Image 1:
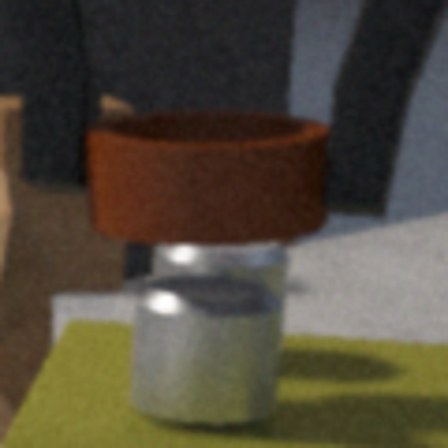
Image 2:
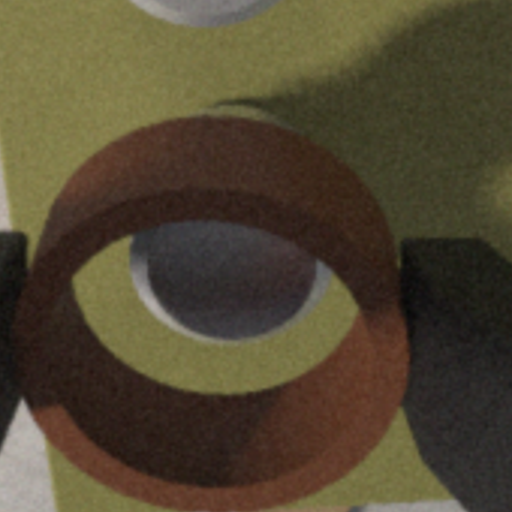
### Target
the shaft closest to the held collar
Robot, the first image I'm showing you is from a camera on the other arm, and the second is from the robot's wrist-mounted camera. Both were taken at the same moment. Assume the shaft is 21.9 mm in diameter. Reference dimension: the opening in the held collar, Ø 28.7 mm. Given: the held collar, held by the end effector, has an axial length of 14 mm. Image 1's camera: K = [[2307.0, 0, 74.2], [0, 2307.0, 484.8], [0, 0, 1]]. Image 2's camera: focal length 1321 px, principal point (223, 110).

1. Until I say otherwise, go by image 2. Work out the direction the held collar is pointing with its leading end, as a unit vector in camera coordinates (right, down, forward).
[0.05, -0.43, 0.90]
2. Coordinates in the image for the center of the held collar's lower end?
(217, 275)
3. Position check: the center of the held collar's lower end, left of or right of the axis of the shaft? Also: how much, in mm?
1.4 mm left
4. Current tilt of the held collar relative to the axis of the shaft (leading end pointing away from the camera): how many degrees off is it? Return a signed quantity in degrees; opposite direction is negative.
-1.3
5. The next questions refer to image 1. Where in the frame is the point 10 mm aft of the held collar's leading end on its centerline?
(207, 155)
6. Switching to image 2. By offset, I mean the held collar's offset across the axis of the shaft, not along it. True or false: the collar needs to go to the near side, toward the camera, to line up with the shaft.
False
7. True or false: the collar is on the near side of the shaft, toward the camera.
True
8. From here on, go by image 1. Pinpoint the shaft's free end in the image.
(209, 287)
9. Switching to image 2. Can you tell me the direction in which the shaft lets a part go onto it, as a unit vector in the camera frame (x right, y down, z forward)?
[0.00, -0.41, 0.91]
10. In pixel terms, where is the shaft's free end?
(231, 268)
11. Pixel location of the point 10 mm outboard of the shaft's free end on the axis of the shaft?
(231, 321)
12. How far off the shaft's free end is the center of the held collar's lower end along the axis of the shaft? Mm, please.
8.6 mm
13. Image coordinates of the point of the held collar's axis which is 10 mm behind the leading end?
(211, 335)
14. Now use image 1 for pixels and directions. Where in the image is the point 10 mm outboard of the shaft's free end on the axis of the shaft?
(213, 219)
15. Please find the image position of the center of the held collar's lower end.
(207, 223)
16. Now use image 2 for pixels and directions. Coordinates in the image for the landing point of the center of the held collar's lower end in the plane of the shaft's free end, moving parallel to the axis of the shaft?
(218, 231)
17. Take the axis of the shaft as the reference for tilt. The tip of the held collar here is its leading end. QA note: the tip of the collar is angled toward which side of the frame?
Right
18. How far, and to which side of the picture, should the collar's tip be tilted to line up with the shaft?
3.0° to the left
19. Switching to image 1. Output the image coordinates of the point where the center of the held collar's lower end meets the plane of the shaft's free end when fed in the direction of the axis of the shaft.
(204, 280)
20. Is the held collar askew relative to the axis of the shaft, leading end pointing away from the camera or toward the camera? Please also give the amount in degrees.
1.0° away
